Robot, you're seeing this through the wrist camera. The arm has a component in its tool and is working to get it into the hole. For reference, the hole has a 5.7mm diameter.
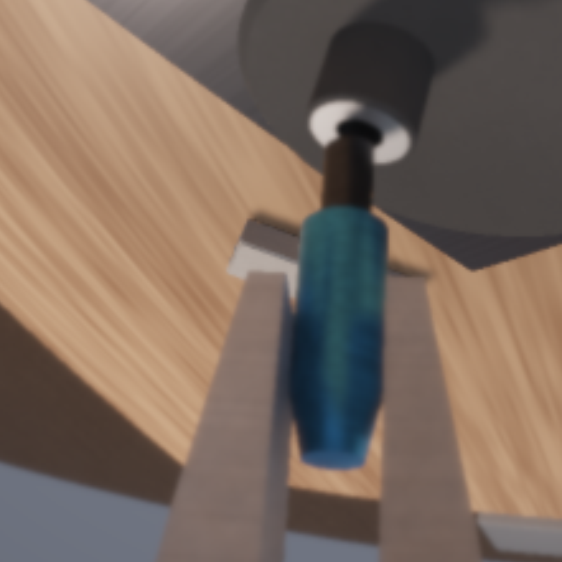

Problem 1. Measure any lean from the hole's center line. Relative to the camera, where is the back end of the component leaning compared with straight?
Toward the camera

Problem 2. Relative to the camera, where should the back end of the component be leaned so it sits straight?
Away from the camera

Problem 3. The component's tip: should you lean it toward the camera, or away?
toward

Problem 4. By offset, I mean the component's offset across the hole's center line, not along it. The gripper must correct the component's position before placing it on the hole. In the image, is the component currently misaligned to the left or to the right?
To the left

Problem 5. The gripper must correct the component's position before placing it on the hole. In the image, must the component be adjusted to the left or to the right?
To the right

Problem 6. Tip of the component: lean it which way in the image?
Right
